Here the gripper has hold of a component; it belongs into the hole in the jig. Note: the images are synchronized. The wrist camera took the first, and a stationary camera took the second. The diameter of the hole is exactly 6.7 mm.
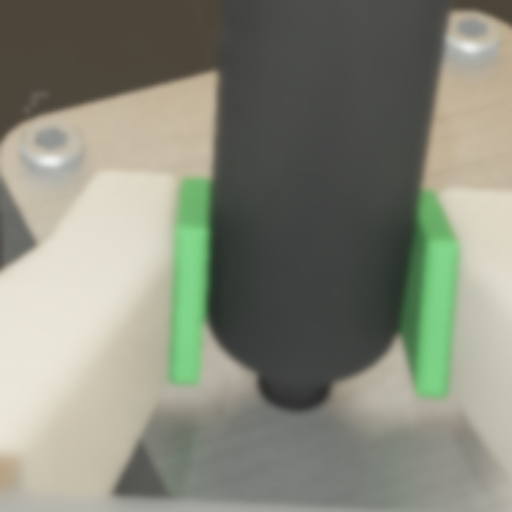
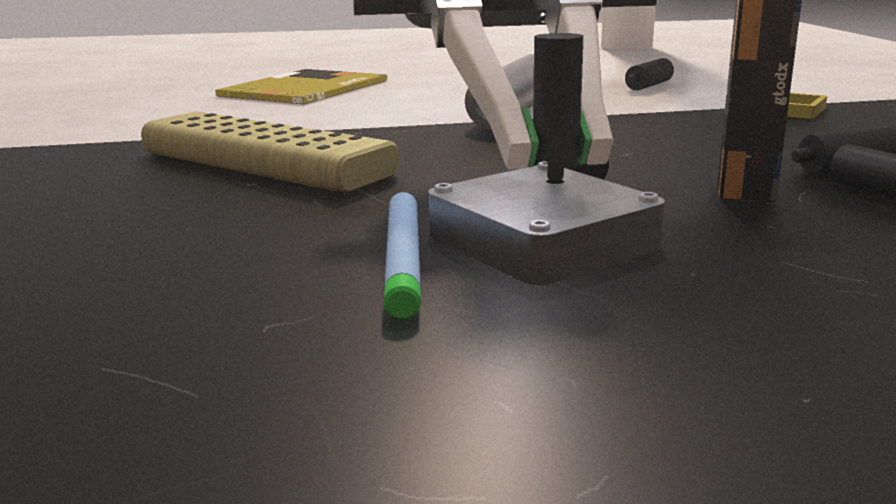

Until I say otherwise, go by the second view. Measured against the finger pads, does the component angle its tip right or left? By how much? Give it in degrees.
0°

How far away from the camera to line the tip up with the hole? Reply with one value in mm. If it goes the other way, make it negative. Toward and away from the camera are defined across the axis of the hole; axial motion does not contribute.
0.0

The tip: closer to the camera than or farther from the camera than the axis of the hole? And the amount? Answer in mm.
0.0 mm
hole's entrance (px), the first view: (294, 382)
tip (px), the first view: (294, 378)
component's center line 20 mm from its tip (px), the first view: (313, 210)
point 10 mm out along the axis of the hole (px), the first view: (302, 302)
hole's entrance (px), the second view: (555, 181)
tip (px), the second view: (555, 179)
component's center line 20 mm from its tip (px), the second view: (556, 123)
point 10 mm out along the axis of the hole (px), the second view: (556, 153)
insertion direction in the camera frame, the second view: [0.02, 0.93, 0.36]
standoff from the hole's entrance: 0.6 mm
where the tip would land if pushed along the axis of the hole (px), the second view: (555, 181)
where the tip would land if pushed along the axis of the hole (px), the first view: (294, 382)

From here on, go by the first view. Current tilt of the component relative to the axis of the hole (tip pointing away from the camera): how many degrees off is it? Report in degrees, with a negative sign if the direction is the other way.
0
